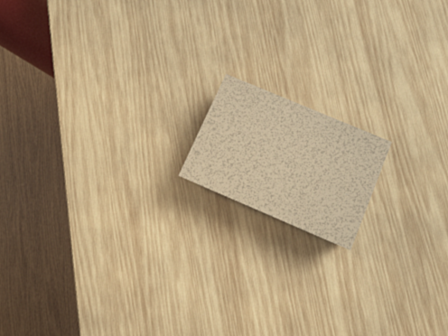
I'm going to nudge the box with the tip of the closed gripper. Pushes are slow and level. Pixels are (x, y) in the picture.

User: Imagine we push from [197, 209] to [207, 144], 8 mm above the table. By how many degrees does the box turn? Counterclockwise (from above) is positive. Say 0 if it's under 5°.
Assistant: -24
